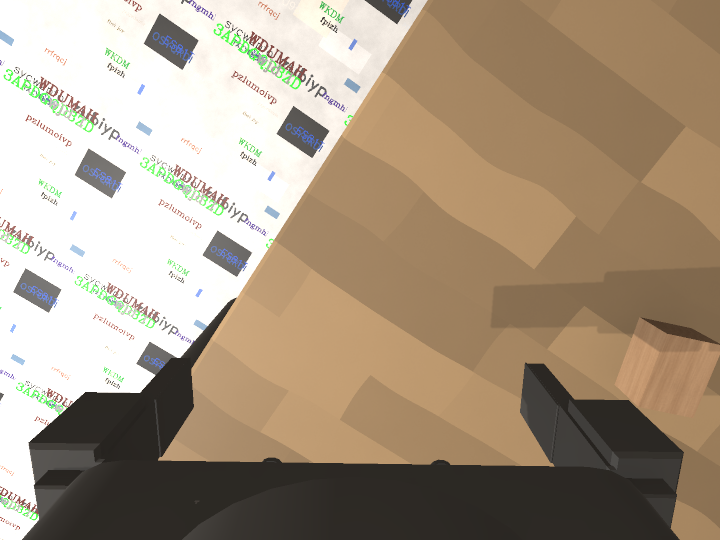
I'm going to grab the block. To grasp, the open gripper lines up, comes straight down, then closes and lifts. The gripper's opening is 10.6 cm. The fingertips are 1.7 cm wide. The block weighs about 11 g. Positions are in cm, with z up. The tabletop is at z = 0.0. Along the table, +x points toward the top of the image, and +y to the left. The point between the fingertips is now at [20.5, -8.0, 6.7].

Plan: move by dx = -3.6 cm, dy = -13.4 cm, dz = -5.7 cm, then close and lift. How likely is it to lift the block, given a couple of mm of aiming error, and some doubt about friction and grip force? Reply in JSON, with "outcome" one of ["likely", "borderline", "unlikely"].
{"outcome": "likely"}

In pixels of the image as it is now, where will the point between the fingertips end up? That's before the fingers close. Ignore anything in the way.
[657, 400]
